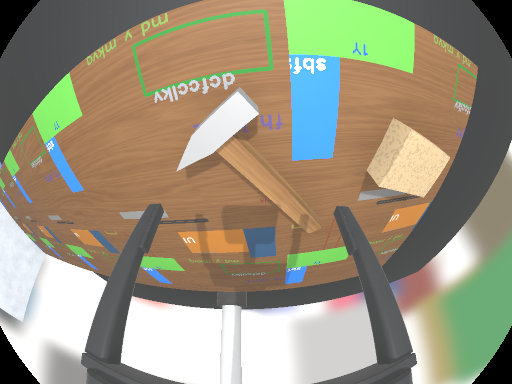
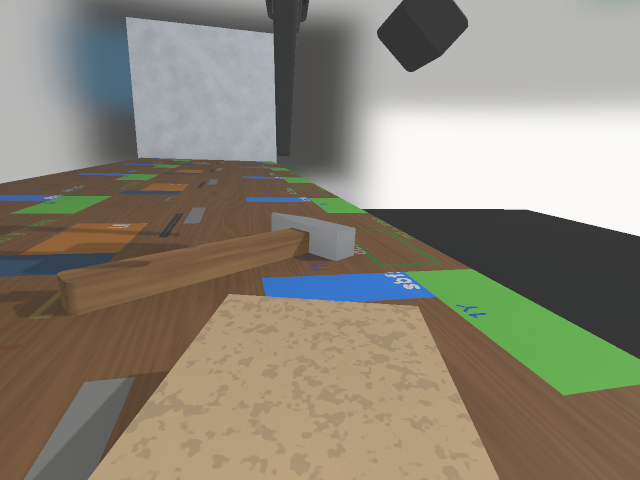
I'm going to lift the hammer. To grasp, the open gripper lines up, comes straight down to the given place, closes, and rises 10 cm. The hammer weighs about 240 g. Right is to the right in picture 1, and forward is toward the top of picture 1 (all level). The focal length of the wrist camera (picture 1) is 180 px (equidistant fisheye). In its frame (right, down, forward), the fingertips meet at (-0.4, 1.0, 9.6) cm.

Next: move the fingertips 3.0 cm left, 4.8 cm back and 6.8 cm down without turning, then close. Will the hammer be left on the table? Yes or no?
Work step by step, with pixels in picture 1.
Open fingertips: (175, 192) and (270, 193)
Their height above the table: 0.4 cm
Way in: a finger hits the hammer at (273, 199).
Answer: Yes
